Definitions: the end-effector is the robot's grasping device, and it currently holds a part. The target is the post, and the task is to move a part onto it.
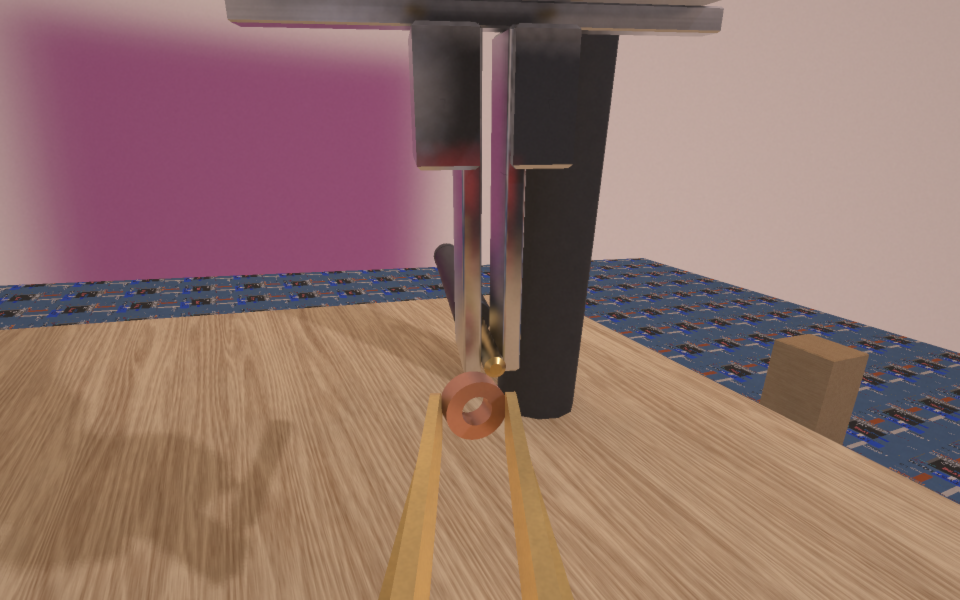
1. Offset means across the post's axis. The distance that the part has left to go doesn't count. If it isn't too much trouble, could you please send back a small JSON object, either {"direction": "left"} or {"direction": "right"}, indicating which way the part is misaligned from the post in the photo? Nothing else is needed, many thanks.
{"direction": "left"}

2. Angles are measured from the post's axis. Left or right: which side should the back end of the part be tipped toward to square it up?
Left

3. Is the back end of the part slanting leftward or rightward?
It slants rightward.

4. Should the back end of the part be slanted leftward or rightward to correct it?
It should be slanted leftward.
